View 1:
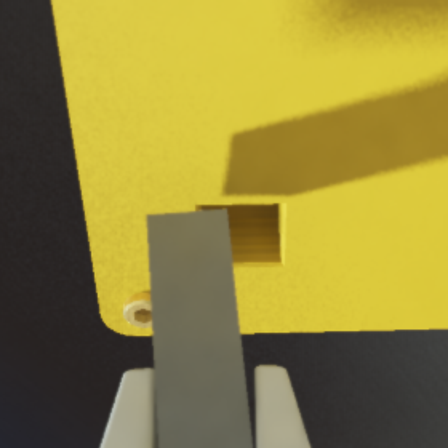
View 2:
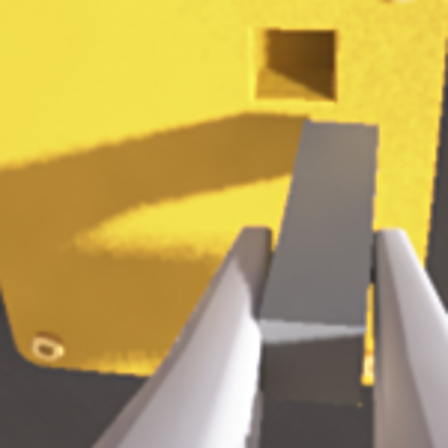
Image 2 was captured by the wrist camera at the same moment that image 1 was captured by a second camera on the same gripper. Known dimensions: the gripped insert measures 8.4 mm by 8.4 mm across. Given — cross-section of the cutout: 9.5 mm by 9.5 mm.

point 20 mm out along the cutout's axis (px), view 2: (284, 168)
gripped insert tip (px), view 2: (341, 154)
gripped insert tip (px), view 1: (188, 235)
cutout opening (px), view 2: (293, 67)
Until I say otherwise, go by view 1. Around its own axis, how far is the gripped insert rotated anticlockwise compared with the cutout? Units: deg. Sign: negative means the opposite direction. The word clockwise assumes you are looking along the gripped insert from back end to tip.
0
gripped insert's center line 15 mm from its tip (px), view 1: (197, 353)
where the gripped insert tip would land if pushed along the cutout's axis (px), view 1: (188, 191)
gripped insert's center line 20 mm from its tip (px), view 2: (327, 252)
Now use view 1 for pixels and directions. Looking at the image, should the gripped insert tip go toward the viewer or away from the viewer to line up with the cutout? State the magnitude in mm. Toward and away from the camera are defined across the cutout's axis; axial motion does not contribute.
7 mm away
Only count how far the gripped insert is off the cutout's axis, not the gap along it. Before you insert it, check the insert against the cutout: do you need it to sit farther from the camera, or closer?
Farther
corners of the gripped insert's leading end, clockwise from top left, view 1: (145, 213), (226, 207), (227, 256), (151, 262)
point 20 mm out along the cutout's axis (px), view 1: (245, 372)
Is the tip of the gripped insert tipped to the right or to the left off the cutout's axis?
left
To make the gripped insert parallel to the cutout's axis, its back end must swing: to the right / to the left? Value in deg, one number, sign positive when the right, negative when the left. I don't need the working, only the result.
-4
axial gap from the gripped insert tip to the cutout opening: 7 mm
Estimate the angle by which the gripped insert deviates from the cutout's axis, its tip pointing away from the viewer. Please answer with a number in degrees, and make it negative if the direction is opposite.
-7
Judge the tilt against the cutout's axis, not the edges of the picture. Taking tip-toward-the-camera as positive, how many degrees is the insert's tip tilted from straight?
7 degrees
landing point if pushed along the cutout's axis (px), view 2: (340, 120)
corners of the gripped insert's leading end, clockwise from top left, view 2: (304, 119), (379, 123), (376, 188), (303, 184)
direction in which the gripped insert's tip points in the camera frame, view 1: [-0.10, -0.82, 0.57]
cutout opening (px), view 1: (241, 236)
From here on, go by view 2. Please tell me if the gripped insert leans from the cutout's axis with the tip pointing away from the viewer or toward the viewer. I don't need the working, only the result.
away
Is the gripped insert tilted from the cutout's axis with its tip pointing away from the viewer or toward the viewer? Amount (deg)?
7° away
